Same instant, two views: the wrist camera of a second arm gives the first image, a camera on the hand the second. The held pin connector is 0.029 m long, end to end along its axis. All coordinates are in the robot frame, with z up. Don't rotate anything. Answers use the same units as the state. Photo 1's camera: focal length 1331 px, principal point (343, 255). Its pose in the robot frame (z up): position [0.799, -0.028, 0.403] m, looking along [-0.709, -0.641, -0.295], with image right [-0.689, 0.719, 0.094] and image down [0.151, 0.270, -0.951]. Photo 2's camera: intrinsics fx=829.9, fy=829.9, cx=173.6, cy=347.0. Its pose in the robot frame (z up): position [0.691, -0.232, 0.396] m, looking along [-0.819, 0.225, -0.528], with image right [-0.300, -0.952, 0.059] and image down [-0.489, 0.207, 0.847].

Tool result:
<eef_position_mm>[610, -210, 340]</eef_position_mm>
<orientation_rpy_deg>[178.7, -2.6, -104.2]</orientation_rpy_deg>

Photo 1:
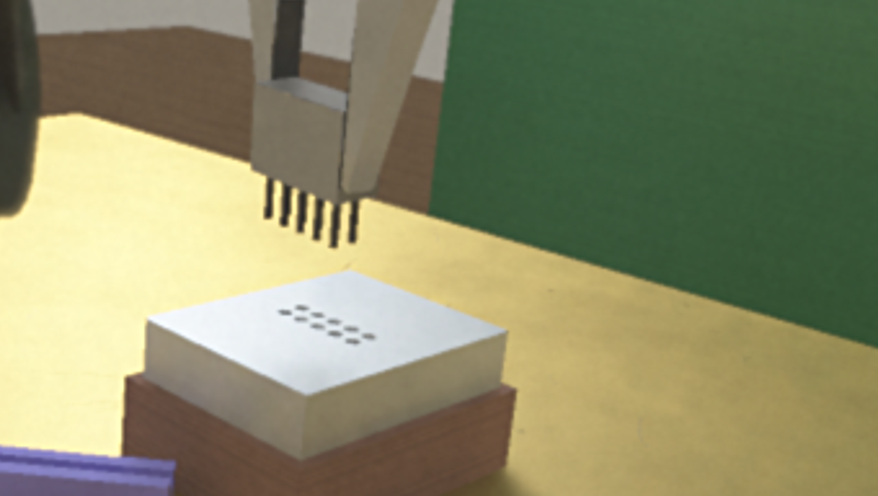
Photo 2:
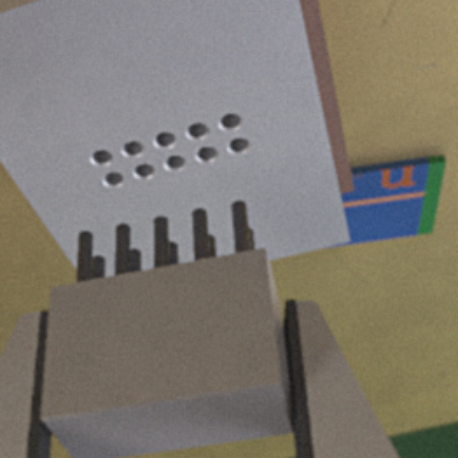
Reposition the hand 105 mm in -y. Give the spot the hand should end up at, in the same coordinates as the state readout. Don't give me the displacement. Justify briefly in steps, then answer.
Now at [610, -210, 340]
Move by [0, -105, 0]
x: 610 + 0 = 610
y: -210 - 105 = -315
z: 340 + 0 = 340
Answer: [610, -315, 340]
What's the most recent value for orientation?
[178.7, -2.6, -104.2]
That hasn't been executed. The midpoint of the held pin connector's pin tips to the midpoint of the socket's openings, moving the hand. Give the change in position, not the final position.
[-7, 0, -22]
